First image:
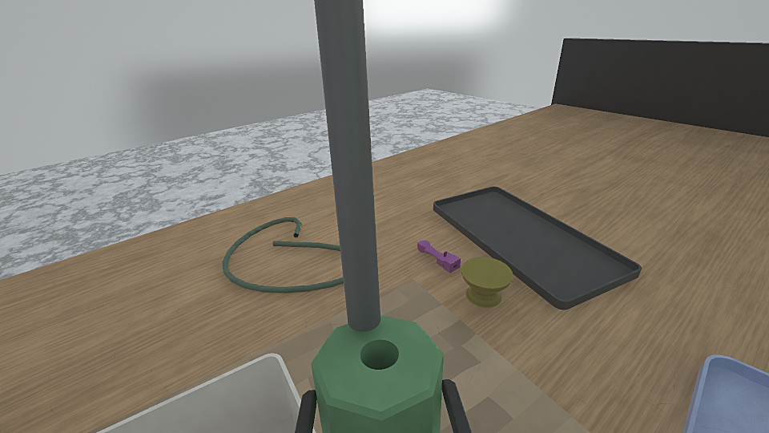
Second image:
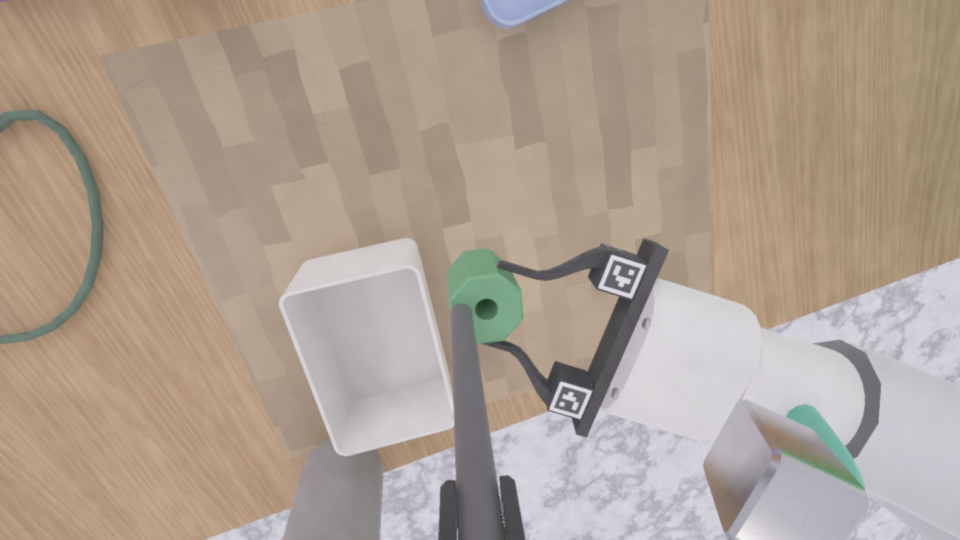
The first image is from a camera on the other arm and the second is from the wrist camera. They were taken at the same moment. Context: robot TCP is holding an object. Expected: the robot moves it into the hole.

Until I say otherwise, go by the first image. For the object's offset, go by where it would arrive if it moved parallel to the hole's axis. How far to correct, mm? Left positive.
-3.4 mm
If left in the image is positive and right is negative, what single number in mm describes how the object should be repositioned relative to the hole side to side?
-3.4 mm
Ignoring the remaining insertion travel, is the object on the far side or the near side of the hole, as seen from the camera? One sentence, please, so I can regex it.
It is on the far side.
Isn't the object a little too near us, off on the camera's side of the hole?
No
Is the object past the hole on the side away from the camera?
Yes
